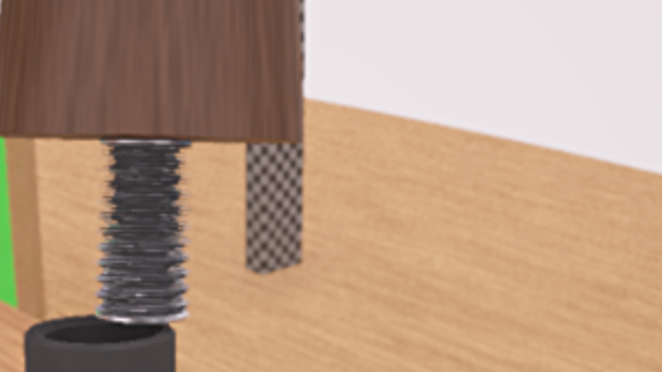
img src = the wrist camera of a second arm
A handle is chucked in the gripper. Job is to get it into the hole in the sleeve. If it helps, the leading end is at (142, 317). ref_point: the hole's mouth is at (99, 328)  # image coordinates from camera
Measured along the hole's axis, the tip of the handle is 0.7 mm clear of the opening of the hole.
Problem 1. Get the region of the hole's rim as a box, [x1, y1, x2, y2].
[42, 317, 155, 341]

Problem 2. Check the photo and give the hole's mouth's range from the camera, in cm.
10.7 cm

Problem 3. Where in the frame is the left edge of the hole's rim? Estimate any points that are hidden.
(43, 329)

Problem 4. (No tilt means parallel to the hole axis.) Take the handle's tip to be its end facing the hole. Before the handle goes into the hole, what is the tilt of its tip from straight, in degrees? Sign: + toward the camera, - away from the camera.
+3°

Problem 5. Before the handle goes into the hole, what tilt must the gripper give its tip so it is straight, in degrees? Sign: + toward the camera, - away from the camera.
-3°

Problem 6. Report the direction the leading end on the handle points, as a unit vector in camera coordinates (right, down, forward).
[-0.03, 0.99, 0.15]

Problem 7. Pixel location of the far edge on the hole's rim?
(100, 317)

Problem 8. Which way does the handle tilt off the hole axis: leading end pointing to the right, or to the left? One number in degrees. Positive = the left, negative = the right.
2

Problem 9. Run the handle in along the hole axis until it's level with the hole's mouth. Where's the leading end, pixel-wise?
(142, 324)

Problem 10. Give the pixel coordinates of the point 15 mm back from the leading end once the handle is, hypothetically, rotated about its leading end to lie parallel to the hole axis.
(140, 172)

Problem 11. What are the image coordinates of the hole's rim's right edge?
(155, 327)

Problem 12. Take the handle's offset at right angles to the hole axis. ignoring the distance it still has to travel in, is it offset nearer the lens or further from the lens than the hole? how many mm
further from the lens, 1.7 mm

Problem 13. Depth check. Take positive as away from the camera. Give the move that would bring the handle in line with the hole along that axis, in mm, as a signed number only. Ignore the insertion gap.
-1.7

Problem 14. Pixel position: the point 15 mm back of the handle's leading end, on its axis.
(145, 171)

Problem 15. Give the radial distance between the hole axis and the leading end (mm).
4.7
